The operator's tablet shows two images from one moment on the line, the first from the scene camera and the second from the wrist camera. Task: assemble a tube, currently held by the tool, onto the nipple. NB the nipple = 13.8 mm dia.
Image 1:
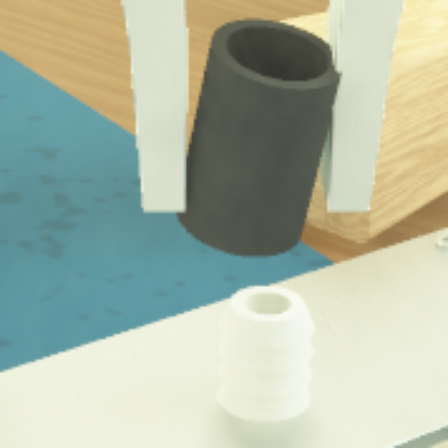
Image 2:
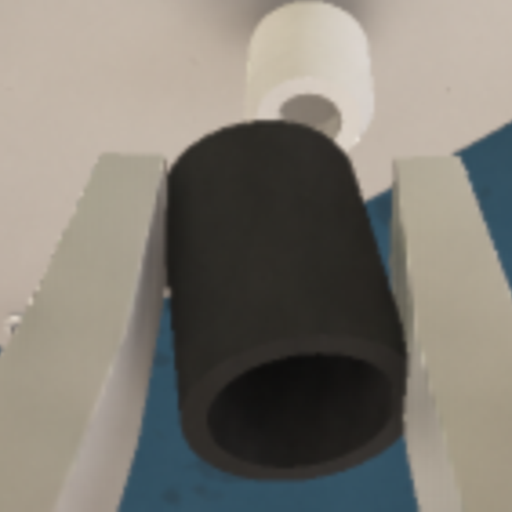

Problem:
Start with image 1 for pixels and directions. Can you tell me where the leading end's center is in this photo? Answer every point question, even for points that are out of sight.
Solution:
[239, 221]

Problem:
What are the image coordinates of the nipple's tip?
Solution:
[267, 303]

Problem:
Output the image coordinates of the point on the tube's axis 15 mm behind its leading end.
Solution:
[259, 131]

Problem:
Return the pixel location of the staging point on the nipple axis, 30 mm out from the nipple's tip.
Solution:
[274, 111]

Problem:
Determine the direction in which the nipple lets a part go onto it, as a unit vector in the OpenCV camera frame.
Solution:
[-0.08, 0.85, 0.52]

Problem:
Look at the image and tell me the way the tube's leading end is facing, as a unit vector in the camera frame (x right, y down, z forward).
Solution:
[-0.25, 0.78, 0.58]

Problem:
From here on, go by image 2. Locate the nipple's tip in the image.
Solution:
[308, 122]

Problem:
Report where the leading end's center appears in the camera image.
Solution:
[259, 194]

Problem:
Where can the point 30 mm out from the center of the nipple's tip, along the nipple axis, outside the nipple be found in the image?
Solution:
[307, 300]

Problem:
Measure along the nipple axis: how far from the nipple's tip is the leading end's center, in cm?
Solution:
1.3 cm

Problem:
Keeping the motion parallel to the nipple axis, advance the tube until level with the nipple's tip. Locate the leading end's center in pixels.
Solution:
[264, 124]

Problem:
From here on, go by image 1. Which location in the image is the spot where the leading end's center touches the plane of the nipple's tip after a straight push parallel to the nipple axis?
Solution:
[236, 304]

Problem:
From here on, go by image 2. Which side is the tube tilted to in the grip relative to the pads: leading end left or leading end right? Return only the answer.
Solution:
Left

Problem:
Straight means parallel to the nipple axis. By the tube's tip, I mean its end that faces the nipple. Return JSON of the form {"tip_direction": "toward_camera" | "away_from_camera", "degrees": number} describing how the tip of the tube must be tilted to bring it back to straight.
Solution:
{"tip_direction": "away_from_camera", "degrees": 6}

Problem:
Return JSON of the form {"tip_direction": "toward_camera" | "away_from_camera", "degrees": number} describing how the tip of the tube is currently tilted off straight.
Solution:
{"tip_direction": "toward_camera", "degrees": 6}

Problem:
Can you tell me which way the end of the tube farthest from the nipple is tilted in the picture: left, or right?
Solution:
Right

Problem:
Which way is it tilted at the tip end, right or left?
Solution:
left

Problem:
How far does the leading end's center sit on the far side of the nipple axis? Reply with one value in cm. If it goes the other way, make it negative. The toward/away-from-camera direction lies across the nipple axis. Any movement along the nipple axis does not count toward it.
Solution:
+0.1
